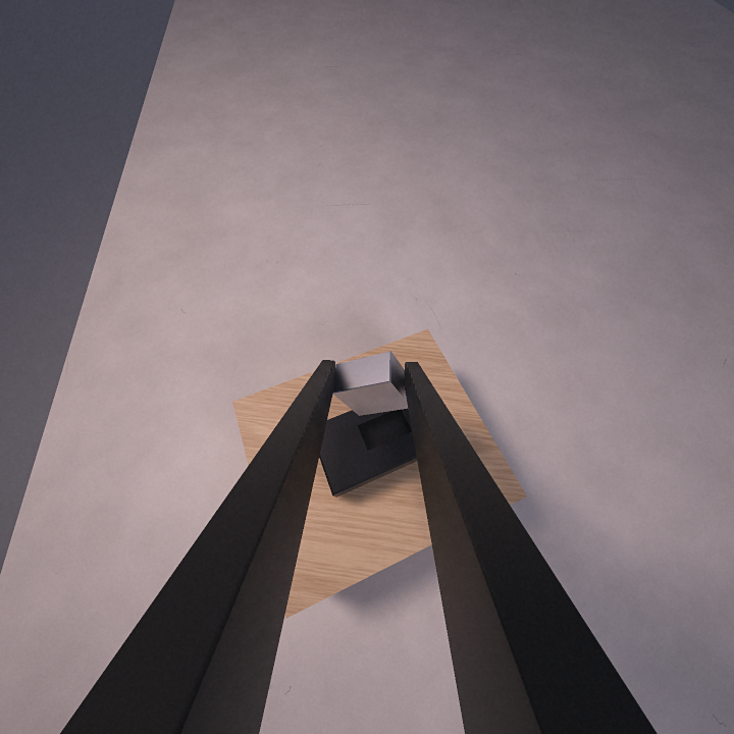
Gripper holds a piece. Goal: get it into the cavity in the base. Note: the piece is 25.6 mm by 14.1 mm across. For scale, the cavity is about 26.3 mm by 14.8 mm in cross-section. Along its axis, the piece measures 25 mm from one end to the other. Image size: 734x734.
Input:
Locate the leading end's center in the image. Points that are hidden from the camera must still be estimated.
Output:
(385, 398)
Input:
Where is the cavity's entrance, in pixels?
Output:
(384, 428)
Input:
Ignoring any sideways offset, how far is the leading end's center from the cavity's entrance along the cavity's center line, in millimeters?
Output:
Hard to tell when looking along the axis: about 17 to 36 mm. A look from the side would help.
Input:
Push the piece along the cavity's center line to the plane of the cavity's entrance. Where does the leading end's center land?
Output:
(381, 417)
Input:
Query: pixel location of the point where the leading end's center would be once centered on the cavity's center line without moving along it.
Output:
(388, 410)
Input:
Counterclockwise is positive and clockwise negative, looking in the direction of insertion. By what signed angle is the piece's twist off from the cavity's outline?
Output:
-24°
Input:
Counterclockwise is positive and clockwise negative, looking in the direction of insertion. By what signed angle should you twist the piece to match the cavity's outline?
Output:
+24°
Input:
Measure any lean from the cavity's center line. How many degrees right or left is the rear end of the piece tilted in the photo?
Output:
28° left.
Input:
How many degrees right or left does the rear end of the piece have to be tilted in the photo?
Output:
28° right.
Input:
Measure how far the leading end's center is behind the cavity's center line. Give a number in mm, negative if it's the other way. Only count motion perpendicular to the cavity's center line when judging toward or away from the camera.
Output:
5.5
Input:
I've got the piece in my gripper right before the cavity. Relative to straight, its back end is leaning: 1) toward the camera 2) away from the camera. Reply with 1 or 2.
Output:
2
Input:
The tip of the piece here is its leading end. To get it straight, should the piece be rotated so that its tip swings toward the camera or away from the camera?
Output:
Away from the camera
